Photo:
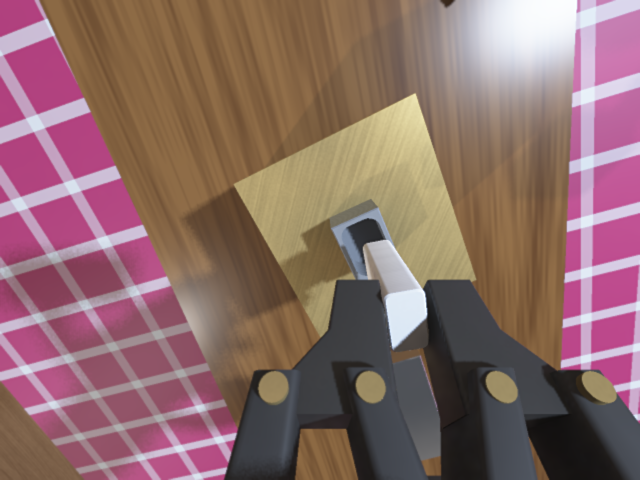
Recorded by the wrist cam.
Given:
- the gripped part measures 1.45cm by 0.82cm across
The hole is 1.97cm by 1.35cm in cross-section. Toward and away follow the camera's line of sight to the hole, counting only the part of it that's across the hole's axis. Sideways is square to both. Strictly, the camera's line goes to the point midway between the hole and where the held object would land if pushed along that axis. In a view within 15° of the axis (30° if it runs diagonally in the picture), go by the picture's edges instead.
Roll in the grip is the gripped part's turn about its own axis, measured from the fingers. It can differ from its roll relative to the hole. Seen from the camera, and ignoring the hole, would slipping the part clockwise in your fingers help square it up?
Yes
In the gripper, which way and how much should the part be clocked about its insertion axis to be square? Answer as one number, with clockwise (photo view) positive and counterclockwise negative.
12°
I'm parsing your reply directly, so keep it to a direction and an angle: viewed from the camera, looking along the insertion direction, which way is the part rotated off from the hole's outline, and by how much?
clockwise 14°
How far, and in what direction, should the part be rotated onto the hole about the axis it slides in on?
14 degrees counterclockwise
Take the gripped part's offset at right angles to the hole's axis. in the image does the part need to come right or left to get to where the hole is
left
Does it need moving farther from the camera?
No.
